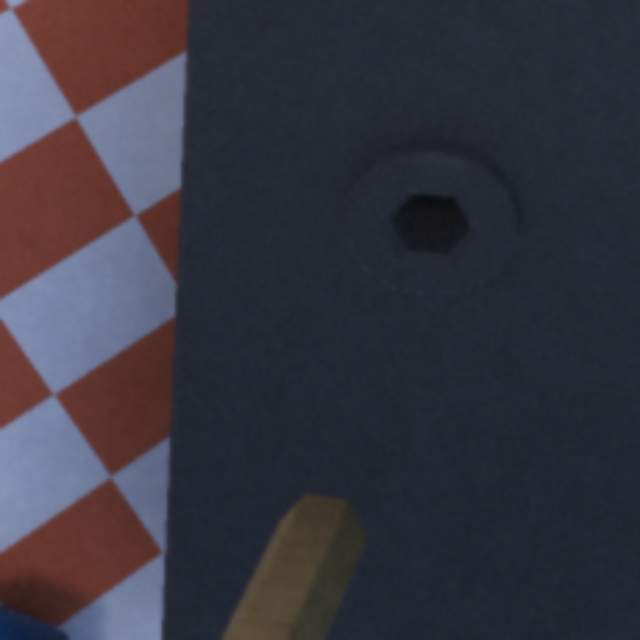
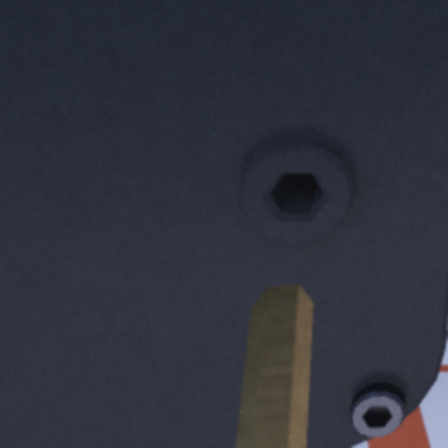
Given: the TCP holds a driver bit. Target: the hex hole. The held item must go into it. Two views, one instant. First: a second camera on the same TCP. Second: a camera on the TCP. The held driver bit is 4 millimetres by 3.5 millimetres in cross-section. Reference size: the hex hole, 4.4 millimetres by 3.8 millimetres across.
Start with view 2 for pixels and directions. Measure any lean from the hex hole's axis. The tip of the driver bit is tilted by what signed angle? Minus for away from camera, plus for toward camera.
+7°
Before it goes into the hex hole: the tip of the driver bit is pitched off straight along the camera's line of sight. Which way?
Toward the lens
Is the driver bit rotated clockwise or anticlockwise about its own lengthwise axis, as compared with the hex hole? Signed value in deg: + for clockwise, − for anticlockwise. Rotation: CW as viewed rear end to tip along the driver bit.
0
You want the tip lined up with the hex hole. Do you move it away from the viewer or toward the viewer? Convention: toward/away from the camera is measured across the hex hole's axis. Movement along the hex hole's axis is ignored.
away
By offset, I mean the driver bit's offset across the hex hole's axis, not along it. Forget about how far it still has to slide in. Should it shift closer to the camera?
No
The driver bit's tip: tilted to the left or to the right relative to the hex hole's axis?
left
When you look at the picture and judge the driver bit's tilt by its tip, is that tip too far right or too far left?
The tip is too far left.
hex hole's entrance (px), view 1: (429, 229)
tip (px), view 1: (325, 527)
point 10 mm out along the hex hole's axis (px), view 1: (396, 363)
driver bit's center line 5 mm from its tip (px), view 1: (288, 605)
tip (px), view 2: (282, 302)
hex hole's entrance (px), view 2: (296, 196)
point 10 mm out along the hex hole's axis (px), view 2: (275, 268)
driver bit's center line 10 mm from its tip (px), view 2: (273, 421)
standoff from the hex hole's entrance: 18 mm
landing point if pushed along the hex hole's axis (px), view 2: (318, 169)
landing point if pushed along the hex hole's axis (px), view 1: (394, 266)
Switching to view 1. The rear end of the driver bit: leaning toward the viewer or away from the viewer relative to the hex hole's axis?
toward
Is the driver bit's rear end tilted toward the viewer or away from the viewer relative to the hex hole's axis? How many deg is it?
toward, 7°
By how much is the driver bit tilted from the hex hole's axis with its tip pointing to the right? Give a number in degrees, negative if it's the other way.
+7
